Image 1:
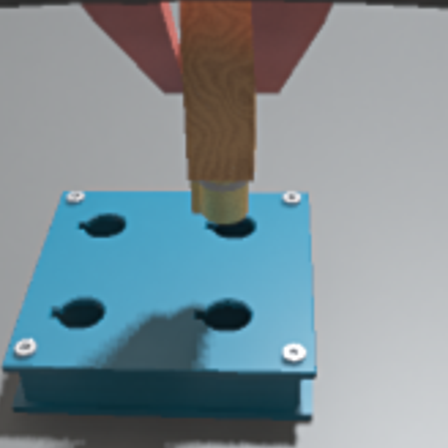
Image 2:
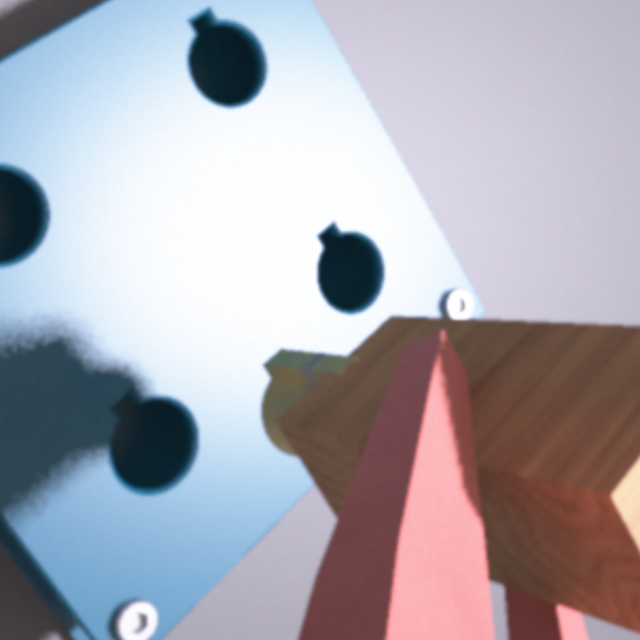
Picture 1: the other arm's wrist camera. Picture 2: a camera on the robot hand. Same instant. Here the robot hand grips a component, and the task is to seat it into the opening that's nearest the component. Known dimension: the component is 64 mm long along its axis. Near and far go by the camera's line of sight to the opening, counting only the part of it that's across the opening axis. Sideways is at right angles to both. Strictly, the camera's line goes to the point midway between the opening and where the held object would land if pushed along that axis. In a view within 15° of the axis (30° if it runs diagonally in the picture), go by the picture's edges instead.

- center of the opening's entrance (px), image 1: (227, 314)
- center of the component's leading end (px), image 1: (224, 211)
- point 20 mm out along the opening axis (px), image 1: (226, 253)
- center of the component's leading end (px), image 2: (300, 406)
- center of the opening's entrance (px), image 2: (155, 445)
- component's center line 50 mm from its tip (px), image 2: (589, 461)
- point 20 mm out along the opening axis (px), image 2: (221, 465)
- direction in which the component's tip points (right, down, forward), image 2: [-0.60, 0.09, 0.79]
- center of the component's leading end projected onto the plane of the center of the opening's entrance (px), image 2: (210, 388)
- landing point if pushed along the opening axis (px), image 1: (226, 288)
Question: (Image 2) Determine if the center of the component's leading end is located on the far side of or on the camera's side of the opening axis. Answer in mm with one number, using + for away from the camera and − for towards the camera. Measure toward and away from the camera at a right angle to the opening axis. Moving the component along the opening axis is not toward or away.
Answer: 6.0
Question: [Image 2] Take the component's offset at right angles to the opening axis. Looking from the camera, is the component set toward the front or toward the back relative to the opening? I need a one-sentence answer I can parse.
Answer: It is set toward the back.
